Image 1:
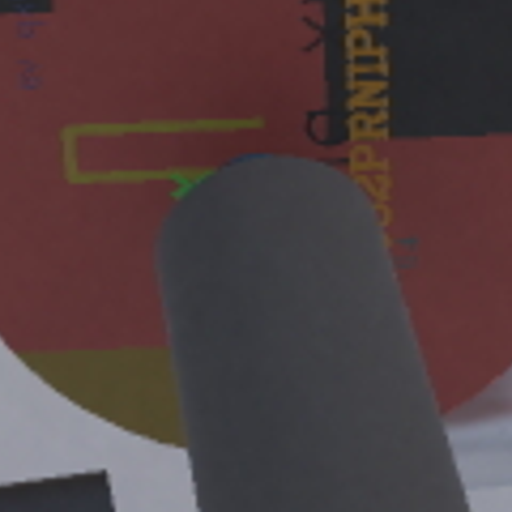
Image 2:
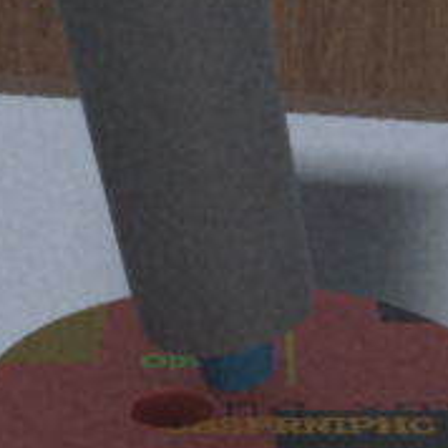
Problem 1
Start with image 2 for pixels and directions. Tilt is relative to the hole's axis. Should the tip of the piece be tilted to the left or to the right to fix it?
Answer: The tip should be tilted to the left.
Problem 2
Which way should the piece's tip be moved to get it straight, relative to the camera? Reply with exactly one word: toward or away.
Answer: toward
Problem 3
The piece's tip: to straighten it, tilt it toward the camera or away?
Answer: Toward, by 6.9°.
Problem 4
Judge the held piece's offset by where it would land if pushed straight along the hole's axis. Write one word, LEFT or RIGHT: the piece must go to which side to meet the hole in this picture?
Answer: LEFT
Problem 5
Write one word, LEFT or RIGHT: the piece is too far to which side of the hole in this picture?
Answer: RIGHT
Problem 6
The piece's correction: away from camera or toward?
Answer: Toward the camera.
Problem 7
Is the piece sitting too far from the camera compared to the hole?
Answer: Yes
